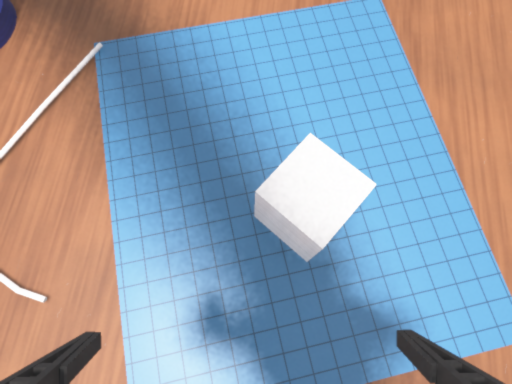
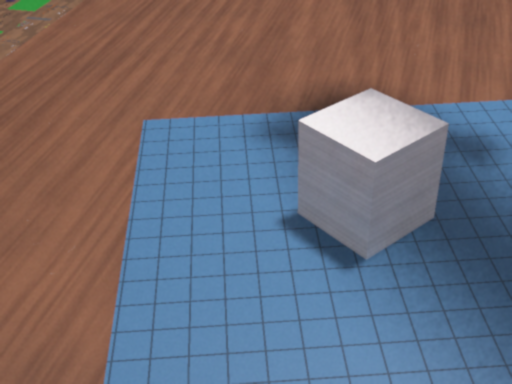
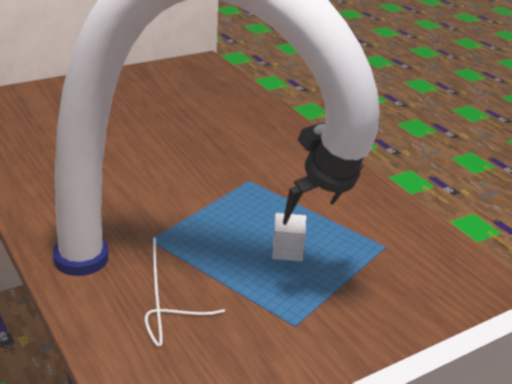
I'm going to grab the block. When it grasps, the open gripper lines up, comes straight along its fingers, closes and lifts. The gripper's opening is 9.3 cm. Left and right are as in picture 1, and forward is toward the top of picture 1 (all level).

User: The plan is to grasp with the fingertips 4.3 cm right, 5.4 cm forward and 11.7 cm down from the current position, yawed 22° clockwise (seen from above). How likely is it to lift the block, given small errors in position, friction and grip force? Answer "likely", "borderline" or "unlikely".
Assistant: unlikely
